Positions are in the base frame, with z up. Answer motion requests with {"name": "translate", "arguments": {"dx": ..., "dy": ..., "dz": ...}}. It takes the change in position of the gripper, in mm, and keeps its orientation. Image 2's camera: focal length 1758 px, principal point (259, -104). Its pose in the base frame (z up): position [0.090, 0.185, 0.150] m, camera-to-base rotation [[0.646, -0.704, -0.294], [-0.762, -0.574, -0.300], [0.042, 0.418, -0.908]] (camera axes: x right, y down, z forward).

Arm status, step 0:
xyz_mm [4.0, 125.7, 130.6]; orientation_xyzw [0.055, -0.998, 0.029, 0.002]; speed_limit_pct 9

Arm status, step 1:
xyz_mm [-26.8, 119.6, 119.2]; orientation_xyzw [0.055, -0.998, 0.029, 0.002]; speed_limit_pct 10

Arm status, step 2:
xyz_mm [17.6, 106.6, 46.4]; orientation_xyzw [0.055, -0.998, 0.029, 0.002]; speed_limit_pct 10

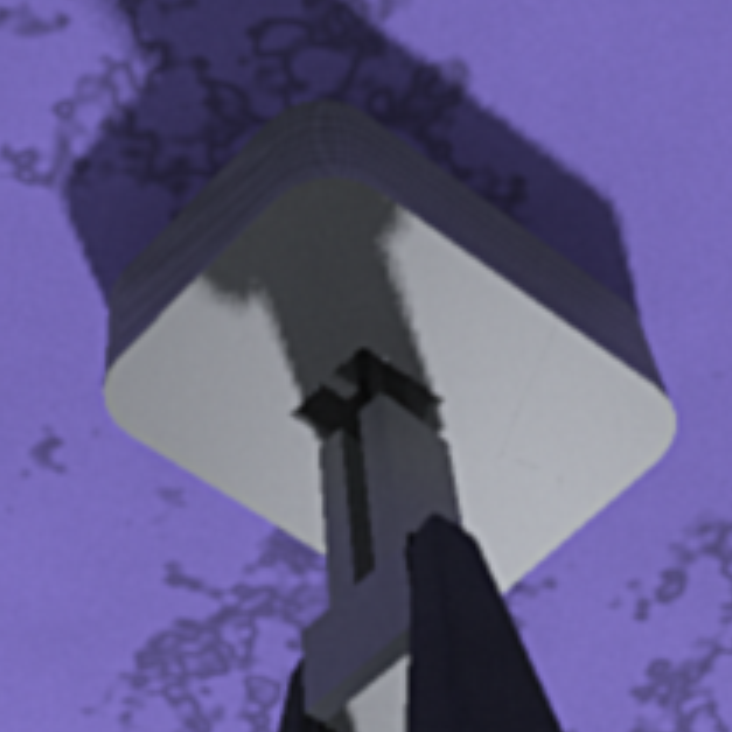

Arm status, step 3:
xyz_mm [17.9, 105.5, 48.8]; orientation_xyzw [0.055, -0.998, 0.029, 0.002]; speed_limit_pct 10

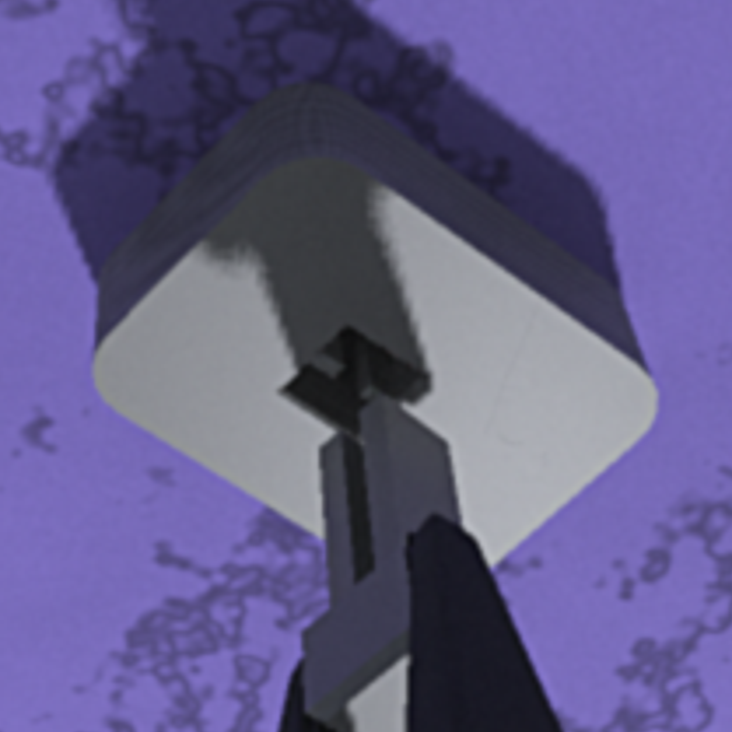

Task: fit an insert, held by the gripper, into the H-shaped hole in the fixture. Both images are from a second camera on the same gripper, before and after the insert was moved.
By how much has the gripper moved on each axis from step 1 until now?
[44.7, -14.1, -70.4]
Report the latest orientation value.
[0.055, -0.998, 0.029, 0.002]
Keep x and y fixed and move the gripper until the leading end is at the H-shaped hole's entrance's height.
{"name": "translate", "arguments": {"dx": 0.0, "dy": 0.0, "dz": -2.7}}
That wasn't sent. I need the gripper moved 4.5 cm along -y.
{"name": "translate", "arguments": {"dx": 0.0, "dy": -45.0, "dz": 0.0}}
